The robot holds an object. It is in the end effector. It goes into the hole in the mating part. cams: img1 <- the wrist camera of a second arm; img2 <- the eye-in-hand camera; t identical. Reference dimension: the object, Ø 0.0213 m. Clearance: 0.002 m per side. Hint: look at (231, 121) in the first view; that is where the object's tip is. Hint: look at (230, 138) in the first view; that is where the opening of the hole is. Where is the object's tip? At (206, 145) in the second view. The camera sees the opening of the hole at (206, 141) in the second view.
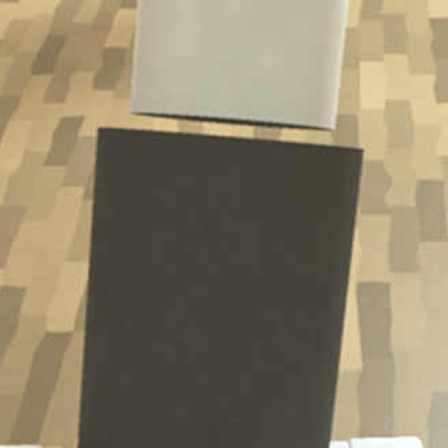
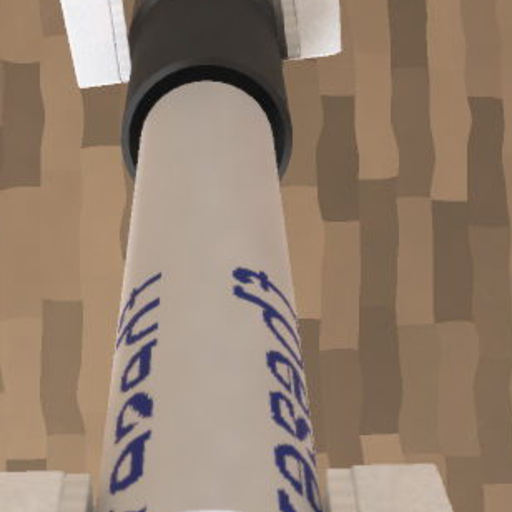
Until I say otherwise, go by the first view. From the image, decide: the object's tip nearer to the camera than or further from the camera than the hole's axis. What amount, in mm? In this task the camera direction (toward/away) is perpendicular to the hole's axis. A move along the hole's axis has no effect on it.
0 mm

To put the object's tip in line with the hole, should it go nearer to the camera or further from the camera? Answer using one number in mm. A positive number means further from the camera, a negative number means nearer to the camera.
0

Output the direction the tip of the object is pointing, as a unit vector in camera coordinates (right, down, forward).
[-0.08, 0.98, 0.19]

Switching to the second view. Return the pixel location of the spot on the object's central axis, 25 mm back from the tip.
(207, 211)

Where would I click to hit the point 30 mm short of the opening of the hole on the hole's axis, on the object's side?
(207, 221)

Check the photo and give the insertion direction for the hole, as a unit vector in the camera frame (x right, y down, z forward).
[-0.01, -0.51, 0.86]

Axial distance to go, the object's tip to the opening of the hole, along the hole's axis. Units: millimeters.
2 mm

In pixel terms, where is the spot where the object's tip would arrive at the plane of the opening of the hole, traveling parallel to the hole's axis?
(206, 141)

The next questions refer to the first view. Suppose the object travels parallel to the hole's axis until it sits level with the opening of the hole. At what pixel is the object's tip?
(230, 138)
